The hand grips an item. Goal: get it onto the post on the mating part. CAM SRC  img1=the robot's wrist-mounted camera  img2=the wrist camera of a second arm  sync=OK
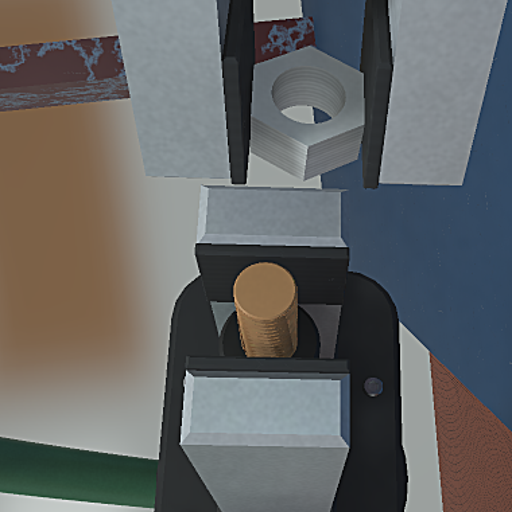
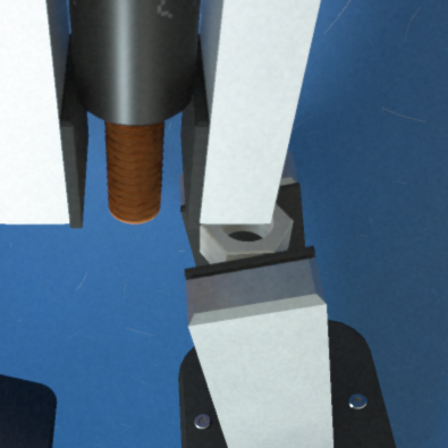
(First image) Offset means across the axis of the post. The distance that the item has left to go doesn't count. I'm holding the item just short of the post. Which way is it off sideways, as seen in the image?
Right.
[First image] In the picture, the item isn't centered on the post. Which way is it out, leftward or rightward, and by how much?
Rightward, 5.2 mm
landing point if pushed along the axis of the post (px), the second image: x=253, y=187
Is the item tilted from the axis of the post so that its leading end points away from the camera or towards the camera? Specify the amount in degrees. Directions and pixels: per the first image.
4° towards
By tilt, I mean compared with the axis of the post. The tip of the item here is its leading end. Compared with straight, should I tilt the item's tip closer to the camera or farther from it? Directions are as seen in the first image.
Farther from the camera.
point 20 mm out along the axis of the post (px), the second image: x=134, y=295
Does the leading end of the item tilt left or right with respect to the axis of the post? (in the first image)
left
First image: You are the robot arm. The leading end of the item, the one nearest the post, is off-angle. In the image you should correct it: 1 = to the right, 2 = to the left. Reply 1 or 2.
1
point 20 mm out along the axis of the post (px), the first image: x=257, y=207
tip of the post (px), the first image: x=265, y=289
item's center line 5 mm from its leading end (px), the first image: x=307, y=104
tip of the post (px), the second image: x=134, y=206
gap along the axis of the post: 7.0 mm
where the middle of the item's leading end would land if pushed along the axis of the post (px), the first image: x=303, y=164
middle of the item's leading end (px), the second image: x=246, y=221
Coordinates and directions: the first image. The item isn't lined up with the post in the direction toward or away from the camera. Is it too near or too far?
Too far
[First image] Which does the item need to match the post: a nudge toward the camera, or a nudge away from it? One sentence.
It needs a nudge toward the camera.
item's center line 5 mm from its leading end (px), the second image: x=244, y=242
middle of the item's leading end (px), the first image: x=304, y=132
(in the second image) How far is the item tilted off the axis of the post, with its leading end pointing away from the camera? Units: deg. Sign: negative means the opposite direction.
-4
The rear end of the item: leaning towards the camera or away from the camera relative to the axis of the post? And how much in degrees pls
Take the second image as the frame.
4° away
